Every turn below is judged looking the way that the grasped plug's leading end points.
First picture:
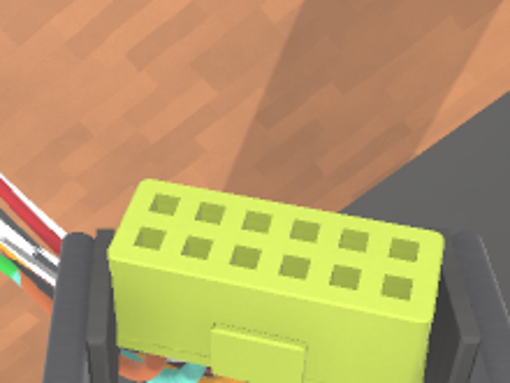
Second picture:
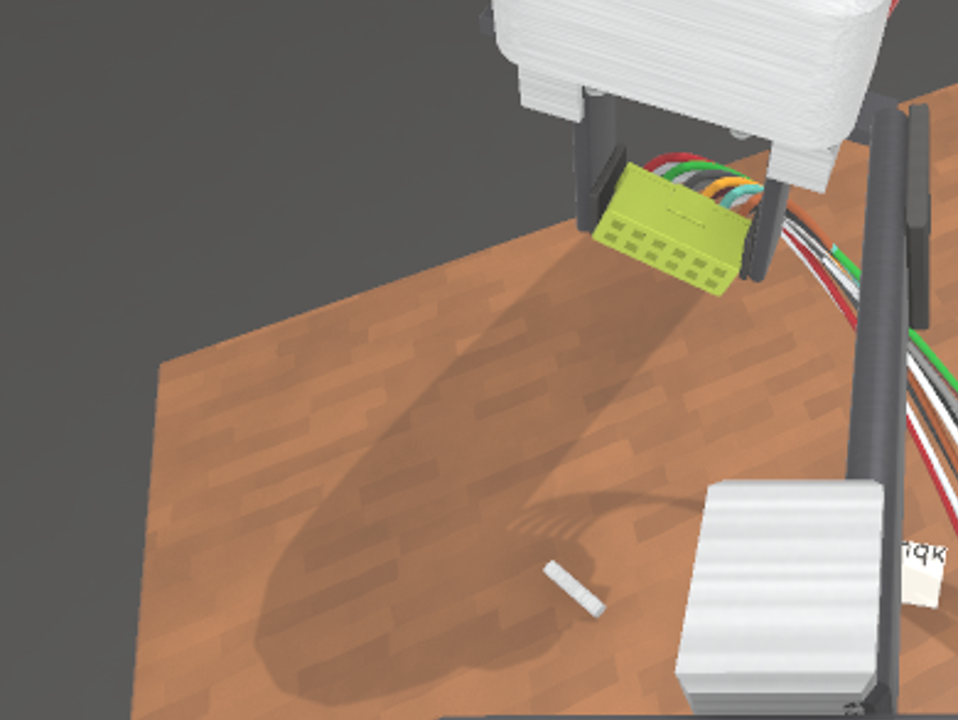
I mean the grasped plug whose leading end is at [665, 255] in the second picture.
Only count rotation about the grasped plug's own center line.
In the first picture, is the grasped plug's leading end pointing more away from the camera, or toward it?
Toward
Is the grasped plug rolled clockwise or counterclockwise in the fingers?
Counterclockwise
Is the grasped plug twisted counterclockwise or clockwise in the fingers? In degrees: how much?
Counterclockwise, 17°
